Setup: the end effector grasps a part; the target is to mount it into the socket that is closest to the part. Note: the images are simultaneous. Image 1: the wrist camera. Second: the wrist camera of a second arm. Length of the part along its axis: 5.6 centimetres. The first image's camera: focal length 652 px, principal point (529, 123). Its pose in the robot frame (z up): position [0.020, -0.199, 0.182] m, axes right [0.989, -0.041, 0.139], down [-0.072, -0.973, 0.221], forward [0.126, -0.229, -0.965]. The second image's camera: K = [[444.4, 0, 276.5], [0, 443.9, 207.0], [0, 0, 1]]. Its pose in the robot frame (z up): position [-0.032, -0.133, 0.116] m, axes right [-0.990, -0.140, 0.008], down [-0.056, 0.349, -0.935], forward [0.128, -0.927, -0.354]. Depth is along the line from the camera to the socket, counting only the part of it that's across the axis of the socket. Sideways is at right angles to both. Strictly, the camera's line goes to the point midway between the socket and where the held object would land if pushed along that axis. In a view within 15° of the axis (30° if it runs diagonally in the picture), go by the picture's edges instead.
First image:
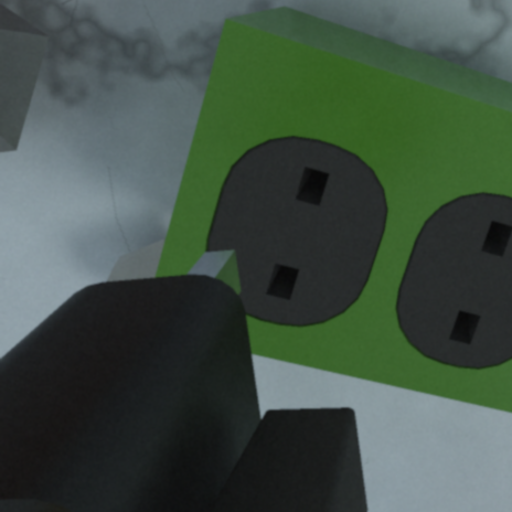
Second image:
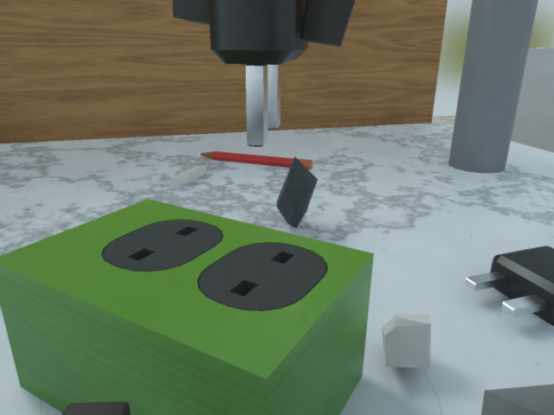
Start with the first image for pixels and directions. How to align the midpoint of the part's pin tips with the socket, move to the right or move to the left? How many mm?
Right, 0.8 mm
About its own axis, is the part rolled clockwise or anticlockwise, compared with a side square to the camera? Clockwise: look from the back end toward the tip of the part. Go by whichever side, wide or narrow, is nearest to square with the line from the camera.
Anticlockwise
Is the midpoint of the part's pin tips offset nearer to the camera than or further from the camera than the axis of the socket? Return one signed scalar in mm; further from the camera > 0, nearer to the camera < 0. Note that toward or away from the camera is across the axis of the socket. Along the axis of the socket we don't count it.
-0.5
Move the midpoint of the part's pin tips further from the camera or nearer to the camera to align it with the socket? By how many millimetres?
Further, 0.5 mm
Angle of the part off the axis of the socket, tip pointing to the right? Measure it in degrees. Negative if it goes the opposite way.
0.0
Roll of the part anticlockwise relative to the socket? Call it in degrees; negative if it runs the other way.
+21.8
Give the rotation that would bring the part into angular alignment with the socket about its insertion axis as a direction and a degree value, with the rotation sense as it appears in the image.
clockwise 21.8 deg
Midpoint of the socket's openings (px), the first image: (297, 234)
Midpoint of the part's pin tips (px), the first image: (234, 340)
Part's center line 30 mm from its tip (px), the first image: (146, 500)
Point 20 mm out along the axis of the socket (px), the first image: (274, 278)
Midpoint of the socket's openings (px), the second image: (264, 271)
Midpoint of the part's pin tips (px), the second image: (265, 135)
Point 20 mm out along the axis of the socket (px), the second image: (264, 209)
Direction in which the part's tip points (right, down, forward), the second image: [-0.01, 0.94, 0.35]
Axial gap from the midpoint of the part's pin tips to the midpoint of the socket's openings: 41.6 mm
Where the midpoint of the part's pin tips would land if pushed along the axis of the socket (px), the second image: (265, 273)
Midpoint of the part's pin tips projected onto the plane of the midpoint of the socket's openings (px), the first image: (294, 231)
